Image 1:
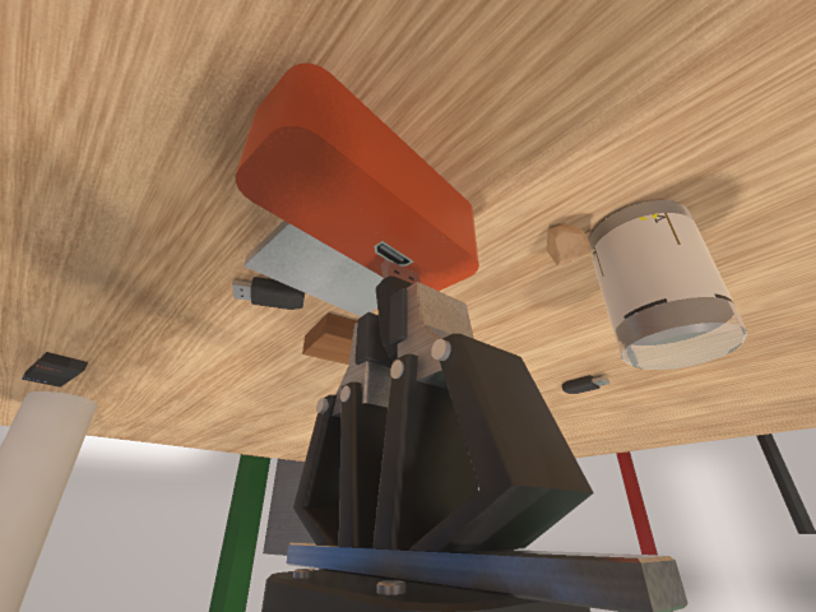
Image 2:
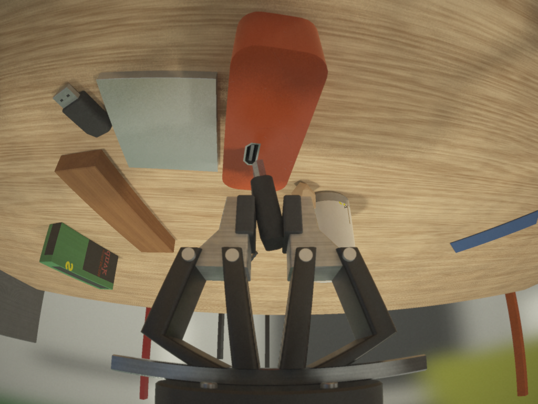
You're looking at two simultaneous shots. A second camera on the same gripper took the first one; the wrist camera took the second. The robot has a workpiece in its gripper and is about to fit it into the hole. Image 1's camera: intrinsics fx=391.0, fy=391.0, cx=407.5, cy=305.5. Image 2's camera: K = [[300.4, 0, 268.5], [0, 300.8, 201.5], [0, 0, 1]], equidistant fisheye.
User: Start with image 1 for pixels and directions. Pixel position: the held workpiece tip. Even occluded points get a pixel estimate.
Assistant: (398, 270)

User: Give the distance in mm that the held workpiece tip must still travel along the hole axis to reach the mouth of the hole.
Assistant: 8 mm

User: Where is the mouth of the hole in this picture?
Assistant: (392, 255)

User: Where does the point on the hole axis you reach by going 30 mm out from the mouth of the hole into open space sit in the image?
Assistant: (390, 330)

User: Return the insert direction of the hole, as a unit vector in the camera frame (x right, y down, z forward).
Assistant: [0.00, -0.87, 0.50]

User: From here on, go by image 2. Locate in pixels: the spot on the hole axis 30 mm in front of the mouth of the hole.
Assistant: (248, 213)

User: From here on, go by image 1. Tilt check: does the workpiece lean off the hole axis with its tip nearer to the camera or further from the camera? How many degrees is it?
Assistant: 8° further

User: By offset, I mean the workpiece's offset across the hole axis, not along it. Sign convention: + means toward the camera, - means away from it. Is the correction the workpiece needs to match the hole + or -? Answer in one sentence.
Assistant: The correction is -.

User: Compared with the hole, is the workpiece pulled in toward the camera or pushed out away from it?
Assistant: Pulled in

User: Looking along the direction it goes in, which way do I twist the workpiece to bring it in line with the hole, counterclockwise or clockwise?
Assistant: Twist it 9° clockwise.

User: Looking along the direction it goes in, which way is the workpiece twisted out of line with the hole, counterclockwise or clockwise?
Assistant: It's twisted 9° counterclockwise out of line.

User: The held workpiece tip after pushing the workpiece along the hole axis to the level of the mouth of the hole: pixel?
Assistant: (398, 251)

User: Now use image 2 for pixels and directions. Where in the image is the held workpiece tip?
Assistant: (257, 169)

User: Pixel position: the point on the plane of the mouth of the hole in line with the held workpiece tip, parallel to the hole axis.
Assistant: (258, 155)

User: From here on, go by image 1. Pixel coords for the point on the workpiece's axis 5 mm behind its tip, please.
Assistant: (400, 281)

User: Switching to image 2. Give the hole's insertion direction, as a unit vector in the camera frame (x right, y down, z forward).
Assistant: [0.00, -0.87, 0.50]

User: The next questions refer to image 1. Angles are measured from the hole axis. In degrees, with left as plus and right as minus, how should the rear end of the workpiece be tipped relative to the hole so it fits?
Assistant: +8°

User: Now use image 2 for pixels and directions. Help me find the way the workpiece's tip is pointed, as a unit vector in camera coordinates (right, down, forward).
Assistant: [-0.20, -0.86, 0.47]

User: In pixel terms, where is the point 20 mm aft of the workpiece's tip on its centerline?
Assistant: (266, 209)

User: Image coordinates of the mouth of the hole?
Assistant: (251, 154)

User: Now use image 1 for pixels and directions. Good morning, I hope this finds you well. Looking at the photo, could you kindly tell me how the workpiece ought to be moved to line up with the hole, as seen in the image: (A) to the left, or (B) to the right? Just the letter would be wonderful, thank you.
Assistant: A

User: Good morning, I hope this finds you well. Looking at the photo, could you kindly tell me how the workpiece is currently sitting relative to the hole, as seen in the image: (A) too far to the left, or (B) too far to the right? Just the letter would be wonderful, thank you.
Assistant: B

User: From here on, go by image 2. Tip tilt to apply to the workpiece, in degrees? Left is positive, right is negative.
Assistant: -11°
